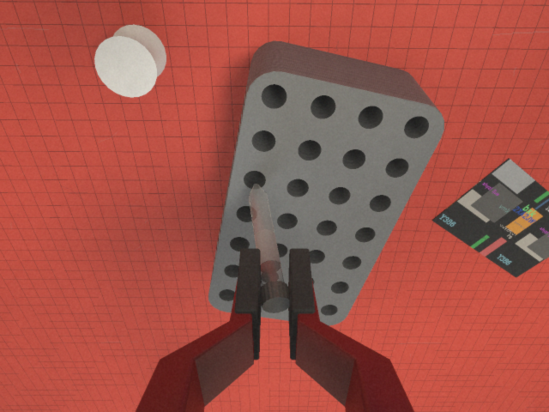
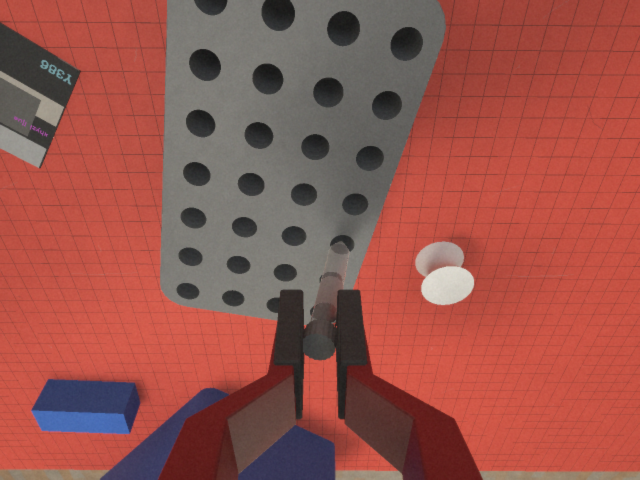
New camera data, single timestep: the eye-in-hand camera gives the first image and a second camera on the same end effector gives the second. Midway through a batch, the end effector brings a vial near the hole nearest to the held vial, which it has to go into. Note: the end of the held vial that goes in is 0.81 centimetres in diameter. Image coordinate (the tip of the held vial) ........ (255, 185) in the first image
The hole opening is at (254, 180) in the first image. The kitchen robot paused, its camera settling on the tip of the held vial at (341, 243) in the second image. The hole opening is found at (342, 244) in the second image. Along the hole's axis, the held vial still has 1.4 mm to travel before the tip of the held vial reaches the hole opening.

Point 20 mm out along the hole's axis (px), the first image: (252, 207)
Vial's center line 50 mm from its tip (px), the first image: (271, 278)
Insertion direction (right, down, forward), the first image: [0.00, -0.60, 0.80]
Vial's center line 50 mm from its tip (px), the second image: (323, 322)
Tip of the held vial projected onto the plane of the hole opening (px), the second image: (340, 241)
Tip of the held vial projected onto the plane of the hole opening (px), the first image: (256, 183)
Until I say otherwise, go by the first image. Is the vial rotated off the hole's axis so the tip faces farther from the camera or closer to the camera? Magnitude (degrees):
Closer, 7 degrees
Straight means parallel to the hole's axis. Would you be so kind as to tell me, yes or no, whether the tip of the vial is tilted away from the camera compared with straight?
No
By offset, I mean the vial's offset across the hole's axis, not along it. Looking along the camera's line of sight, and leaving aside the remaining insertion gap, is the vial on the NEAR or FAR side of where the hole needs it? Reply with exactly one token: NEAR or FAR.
FAR
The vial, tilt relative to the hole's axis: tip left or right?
Left
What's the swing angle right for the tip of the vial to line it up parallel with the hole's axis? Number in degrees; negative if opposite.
9
